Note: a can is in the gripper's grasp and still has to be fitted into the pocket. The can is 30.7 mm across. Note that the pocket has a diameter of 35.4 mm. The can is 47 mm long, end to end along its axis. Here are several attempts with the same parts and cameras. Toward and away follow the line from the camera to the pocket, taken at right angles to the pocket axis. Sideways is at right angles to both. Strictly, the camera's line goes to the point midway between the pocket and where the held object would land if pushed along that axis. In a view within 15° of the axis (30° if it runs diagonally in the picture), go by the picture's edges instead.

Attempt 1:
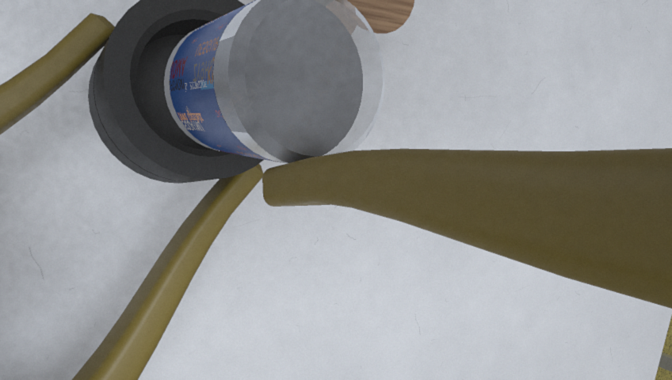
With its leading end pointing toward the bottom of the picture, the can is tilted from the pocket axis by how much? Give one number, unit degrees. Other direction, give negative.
-7
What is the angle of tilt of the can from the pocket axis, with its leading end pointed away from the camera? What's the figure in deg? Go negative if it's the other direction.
5
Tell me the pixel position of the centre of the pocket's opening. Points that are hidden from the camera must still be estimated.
(207, 83)
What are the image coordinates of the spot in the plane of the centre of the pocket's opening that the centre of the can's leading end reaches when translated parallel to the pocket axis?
(209, 97)

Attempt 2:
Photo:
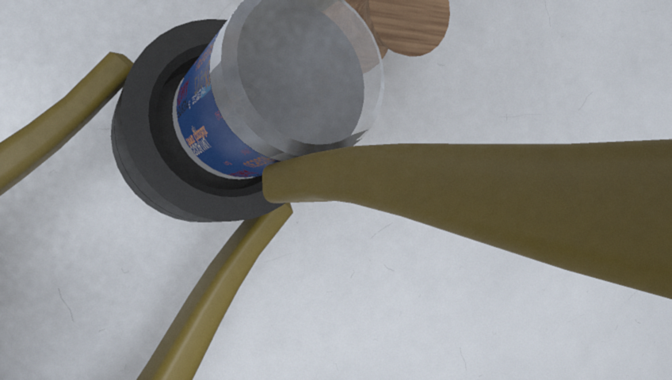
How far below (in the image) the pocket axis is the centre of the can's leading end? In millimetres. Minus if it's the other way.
0
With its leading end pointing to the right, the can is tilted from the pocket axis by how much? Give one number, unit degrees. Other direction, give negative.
0
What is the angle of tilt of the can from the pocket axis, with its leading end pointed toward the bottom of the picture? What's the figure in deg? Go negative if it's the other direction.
0
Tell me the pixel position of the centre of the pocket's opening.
(230, 119)
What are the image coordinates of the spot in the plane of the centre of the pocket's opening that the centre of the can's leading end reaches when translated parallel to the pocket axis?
(232, 120)

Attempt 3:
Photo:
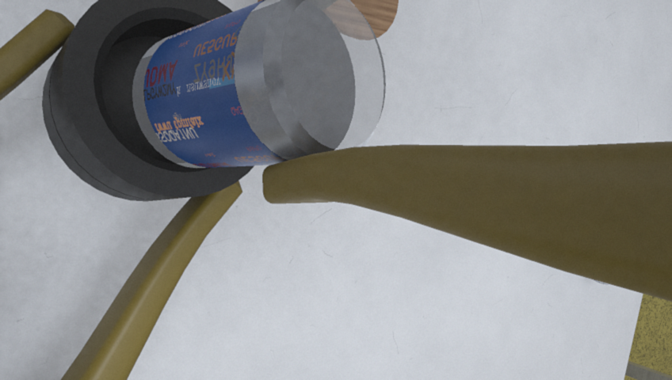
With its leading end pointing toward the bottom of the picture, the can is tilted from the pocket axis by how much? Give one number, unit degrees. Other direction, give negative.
-8
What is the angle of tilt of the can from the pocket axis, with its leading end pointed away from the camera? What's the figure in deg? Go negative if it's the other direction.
-8
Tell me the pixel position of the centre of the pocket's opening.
(182, 90)
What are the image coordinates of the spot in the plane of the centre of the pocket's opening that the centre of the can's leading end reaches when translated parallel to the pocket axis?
(187, 105)

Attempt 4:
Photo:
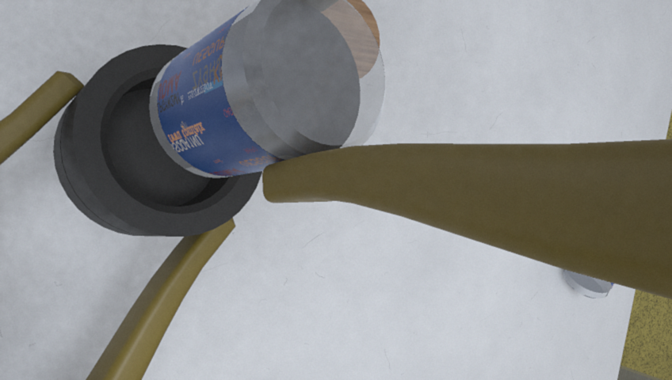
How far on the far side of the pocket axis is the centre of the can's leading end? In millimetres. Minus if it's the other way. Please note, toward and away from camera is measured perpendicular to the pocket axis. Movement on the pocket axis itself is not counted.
3
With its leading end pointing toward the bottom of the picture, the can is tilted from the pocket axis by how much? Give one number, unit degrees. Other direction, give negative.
-1
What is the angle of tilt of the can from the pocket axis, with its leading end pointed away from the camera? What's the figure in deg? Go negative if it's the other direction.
-2
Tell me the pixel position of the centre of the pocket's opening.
(179, 140)
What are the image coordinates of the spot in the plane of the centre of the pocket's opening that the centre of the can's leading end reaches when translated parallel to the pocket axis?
(185, 127)

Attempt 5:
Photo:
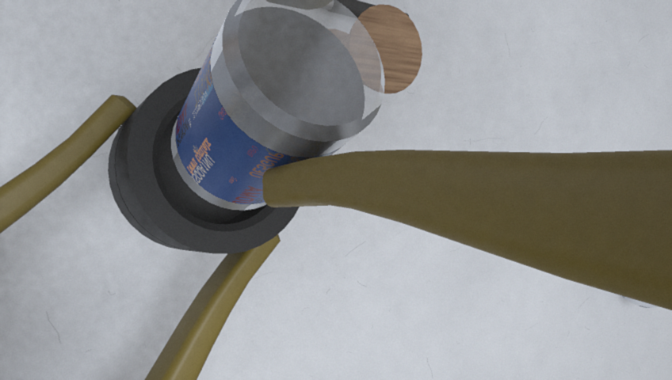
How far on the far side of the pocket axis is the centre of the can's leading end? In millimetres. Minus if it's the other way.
-3
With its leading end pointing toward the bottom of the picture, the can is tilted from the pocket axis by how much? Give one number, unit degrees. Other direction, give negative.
14
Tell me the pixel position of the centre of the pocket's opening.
(226, 159)
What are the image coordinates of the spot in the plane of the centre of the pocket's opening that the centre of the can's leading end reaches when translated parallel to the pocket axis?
(214, 159)

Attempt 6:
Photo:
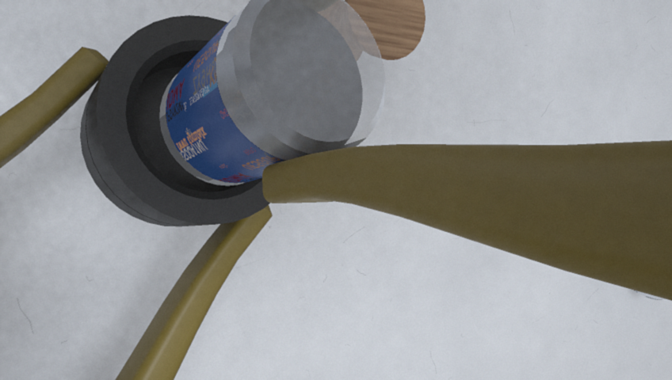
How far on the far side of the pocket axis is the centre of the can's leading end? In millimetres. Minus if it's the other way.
1
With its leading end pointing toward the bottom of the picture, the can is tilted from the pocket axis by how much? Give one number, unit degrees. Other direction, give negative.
1
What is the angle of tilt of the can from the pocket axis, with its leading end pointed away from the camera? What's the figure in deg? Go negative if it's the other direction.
-2
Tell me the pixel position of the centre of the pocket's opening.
(211, 119)
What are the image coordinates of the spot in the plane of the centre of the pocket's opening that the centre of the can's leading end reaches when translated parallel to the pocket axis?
(220, 125)

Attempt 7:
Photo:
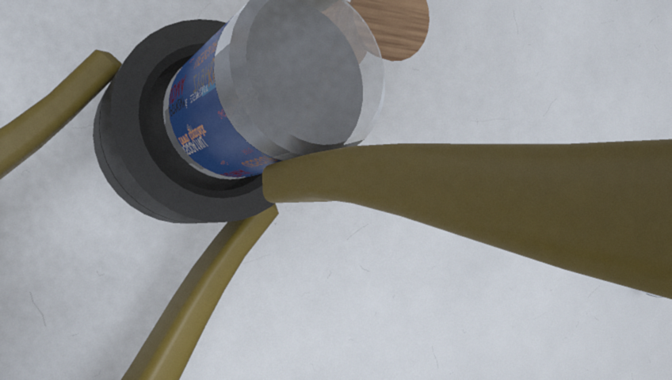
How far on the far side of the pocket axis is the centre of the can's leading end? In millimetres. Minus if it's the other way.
0
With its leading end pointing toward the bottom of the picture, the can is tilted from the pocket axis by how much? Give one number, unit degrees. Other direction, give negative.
0
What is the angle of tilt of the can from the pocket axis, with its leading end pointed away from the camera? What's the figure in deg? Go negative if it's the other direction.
0
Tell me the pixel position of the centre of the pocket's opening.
(220, 120)
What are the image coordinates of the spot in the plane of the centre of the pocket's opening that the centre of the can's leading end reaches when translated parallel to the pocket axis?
(220, 120)

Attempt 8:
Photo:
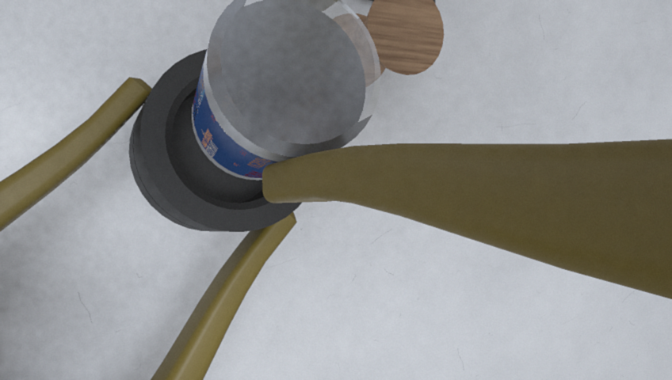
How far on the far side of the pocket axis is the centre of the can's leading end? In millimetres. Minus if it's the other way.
1
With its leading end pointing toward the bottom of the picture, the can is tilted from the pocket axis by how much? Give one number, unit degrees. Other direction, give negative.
4
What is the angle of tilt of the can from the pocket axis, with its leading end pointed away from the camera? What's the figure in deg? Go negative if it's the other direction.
7
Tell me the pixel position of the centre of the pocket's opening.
(239, 138)
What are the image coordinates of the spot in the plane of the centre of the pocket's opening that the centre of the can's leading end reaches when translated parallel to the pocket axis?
(239, 129)
